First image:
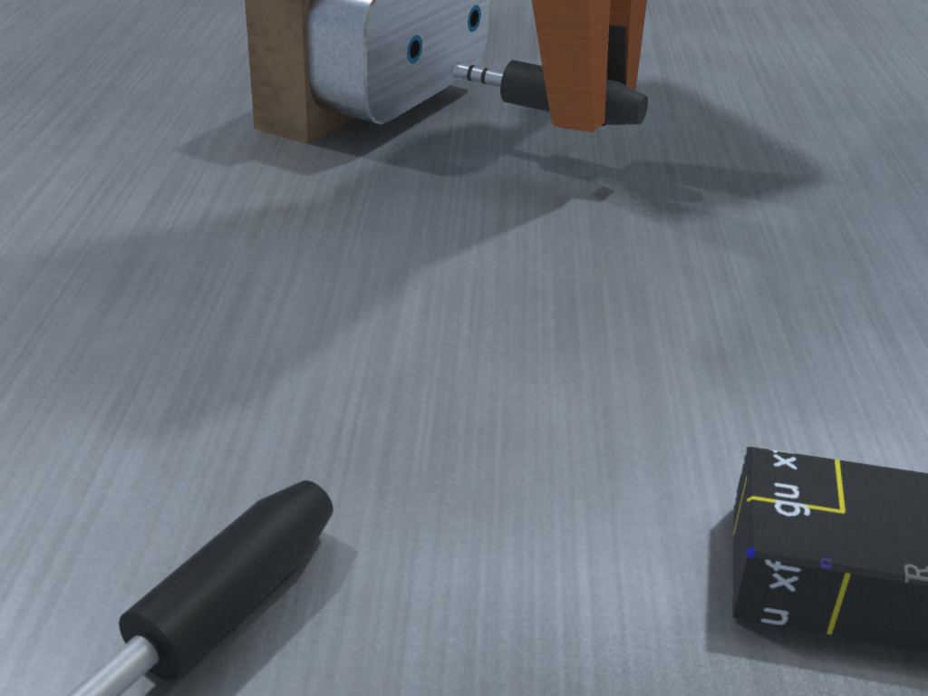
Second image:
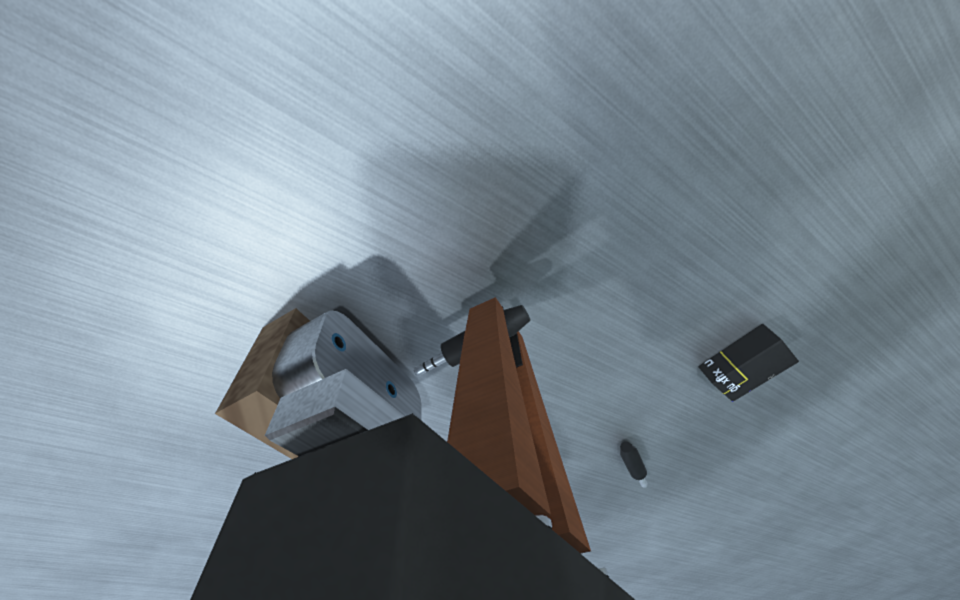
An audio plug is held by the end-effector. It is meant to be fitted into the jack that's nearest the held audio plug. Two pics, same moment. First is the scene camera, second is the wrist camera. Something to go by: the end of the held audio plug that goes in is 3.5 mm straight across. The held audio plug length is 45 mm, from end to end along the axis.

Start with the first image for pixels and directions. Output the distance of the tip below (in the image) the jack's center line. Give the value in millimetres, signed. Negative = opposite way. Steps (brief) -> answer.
Tip at (454, 69), jack at (414, 49)
Gap along the axis ≈ 10.5 mm
Pushed straight in, it lands at (414, 59)
Its miss has a component of 10.0 px down in the image
Scale that way ≈ 4.49 px/mm
Offset = 10.0 / 4.49 = 2.2 mm
Final answer: 2.2
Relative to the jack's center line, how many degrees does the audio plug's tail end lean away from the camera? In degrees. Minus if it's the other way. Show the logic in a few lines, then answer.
If it were straight, the audio plug would be seen about 62° from end-on
It's seen about 64° from end-on
Its tail end leans 64 - 62 = 2° away from the camera, so its tip points towards the camera
Final answer: 2
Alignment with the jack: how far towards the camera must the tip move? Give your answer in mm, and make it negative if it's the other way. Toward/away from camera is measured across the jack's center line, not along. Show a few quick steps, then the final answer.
The first image: tip at (454, 69), jack at (414, 49)
The second image: tip at (415, 372), jack at (391, 389)
Let g be the gap along the axis, d the offset away from the first image's camera, and s the offset downward in the first image
s ≈ 2.2 mm
In the first image it looks 9.6 mm out along the axis: 0.87 g + 0.5 d = 9.6
In the second image it looks -1.6 mm across the axis (down is positive): -0.95 d - 0.31 s = -1.6
Solving: g = 10.5 mm, d = 1.0 mm
Final answer: 1.0
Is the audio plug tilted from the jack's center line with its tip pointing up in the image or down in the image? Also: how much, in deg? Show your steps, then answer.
Tip at (454, 69)
30 mm back along its center line: (576, 95)
If it were straight, that would be at (573, 98)
The difference has a component of 2.9 px up in the image
At about 4.76 px/mm, that's 2.9 / 4.76 = 0.6 mm
Its tail end leans asin(0.6 / 30) = 1° that way, so its tip points down in the image
Final answer: 1° down
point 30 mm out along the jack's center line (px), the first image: (531, 77)
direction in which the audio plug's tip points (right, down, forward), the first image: [-0.88, -0.28, 0.37]
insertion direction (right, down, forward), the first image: [-0.86, -0.31, 0.40]
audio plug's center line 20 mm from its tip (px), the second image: (462, 347)
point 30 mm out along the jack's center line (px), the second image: (463, 353)
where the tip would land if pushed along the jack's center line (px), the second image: (391, 384)
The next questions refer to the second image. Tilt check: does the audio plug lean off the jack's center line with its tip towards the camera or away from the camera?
away
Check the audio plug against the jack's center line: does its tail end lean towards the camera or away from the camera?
towards
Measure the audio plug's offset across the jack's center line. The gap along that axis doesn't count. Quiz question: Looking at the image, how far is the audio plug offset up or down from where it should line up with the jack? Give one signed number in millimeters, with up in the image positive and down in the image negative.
+1.6 mm
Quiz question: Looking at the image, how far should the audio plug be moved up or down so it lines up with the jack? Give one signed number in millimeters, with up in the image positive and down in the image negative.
-1.6 mm
